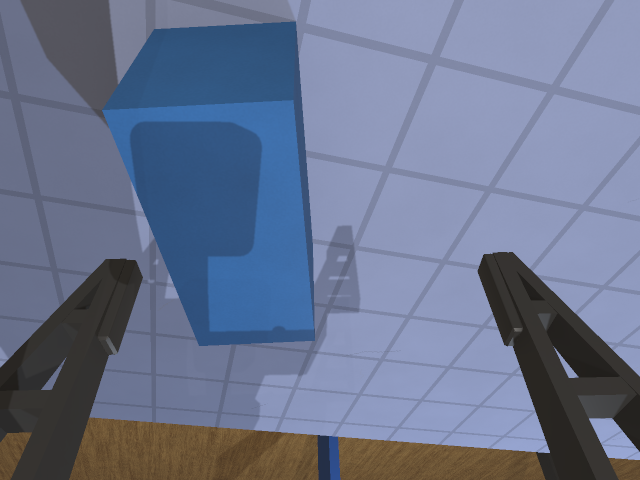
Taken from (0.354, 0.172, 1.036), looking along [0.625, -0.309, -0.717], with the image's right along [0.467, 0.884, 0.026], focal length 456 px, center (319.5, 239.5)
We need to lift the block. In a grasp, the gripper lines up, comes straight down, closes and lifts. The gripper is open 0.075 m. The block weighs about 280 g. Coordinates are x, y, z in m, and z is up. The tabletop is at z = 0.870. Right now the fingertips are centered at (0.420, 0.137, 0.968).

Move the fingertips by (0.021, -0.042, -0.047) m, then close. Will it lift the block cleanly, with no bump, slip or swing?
Yes.

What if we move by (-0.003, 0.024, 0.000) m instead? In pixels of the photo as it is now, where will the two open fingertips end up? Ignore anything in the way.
(221, 219) and (592, 214)

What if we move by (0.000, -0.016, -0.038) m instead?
(132, 188) and (390, 184)

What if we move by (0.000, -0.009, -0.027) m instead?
(140, 204) and (419, 200)

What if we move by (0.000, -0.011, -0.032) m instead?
(139, 195) and (409, 191)
